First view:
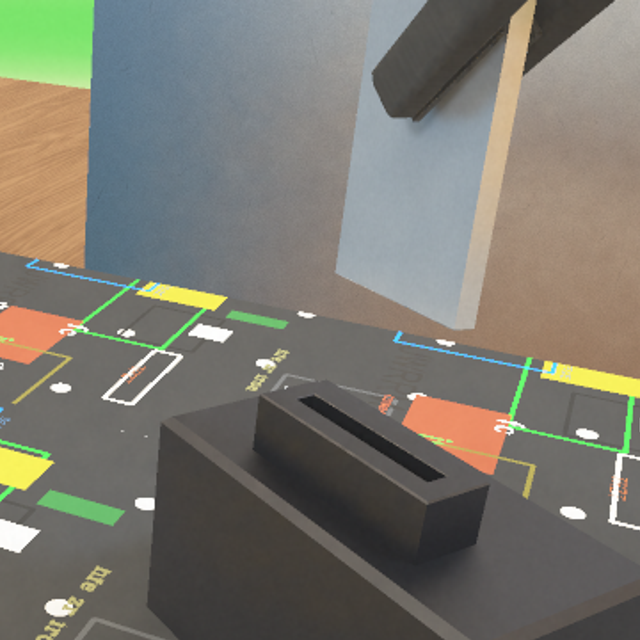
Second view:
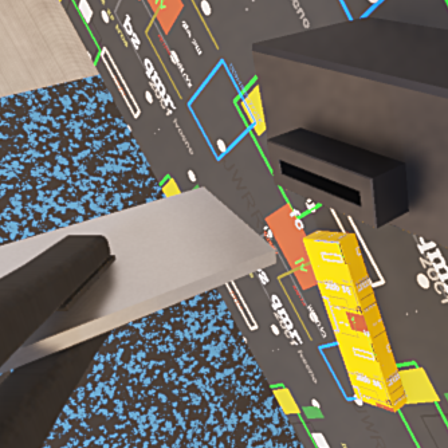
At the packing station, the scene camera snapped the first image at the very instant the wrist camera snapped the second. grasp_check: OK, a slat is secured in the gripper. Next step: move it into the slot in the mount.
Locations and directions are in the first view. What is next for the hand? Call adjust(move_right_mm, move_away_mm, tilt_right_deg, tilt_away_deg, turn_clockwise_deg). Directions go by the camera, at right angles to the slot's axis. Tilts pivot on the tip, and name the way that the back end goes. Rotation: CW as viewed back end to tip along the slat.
adjust(-1.6, 1.9, 1, -5, -9)
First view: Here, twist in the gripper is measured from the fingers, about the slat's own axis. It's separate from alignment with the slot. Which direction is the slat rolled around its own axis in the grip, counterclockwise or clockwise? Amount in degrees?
10 degrees clockwise
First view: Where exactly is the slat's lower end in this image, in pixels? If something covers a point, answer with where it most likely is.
[399, 299]
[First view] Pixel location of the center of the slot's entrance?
[367, 434]
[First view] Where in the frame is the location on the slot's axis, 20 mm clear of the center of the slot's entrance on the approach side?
[383, 341]
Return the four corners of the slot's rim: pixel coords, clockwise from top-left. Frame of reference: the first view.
[296, 398], [314, 394], [447, 475], [427, 481]
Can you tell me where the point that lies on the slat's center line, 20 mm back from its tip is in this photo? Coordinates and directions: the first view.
[417, 190]
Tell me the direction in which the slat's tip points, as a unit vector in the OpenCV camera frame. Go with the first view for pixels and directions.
[-0.05, 0.92, 0.38]
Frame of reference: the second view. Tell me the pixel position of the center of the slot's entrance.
[317, 182]
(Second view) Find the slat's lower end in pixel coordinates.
[238, 222]
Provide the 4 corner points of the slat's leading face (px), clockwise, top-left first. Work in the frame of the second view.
[203, 186], [276, 249], [276, 262], [205, 199]
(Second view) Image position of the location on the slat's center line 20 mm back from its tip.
[165, 247]
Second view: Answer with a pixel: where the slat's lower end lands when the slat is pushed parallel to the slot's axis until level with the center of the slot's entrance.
[323, 185]
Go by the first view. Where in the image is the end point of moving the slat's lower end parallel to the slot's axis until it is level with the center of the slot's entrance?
[374, 440]
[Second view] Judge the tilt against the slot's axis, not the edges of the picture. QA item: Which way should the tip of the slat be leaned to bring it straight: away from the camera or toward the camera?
The tip should be leaned 2° away from the camera.
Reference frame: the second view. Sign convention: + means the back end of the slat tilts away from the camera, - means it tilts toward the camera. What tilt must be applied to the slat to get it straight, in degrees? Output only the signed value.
-2
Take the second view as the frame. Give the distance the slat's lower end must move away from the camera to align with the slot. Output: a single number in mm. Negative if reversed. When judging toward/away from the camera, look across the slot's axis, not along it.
2.0
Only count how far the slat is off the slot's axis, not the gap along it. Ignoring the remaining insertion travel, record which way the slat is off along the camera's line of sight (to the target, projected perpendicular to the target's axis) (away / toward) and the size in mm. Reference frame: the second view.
Toward, 2.0 mm
